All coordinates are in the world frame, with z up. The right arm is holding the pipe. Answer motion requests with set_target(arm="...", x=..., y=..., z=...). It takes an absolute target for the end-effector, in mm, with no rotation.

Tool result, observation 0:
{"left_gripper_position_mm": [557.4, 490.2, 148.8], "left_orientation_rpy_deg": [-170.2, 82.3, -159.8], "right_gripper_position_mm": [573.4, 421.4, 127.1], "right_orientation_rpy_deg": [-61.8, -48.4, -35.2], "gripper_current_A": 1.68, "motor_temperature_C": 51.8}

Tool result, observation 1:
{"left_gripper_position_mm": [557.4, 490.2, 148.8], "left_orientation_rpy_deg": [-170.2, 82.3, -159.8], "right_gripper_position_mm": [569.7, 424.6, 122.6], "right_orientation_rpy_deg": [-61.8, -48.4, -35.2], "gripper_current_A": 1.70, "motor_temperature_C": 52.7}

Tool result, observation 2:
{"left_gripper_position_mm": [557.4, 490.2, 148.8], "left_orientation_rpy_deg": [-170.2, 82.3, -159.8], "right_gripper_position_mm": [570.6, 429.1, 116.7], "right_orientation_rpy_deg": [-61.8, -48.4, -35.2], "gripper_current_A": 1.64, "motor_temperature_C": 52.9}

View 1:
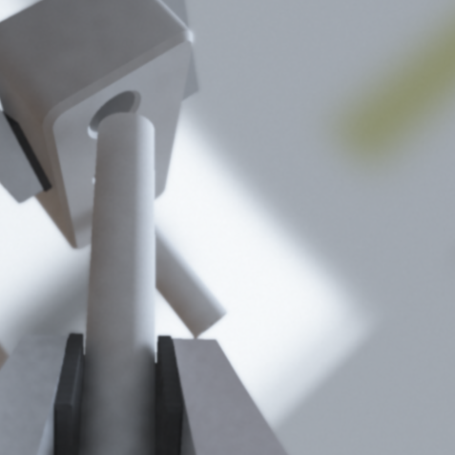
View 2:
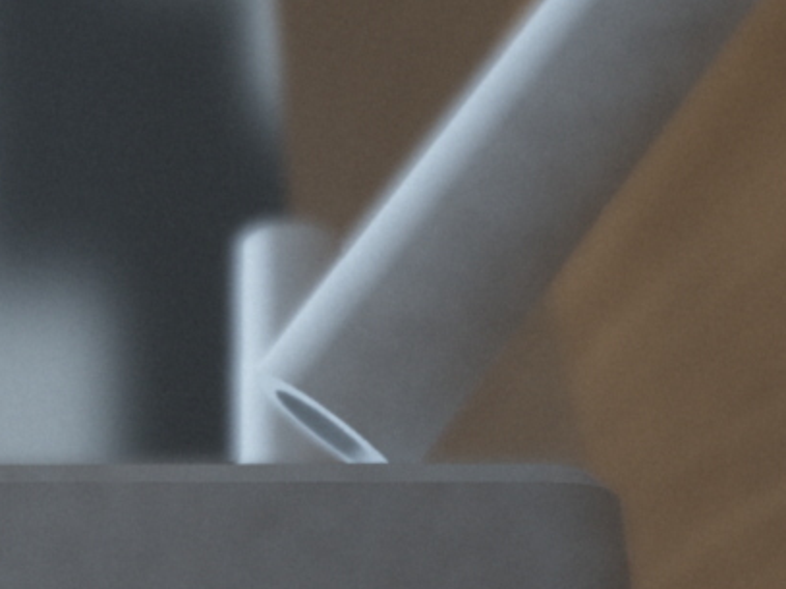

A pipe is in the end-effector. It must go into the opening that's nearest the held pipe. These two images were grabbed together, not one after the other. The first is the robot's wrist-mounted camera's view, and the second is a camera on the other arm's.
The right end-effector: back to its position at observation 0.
set_target(arm="right", x=573.4, y=421.4, z=127.1)
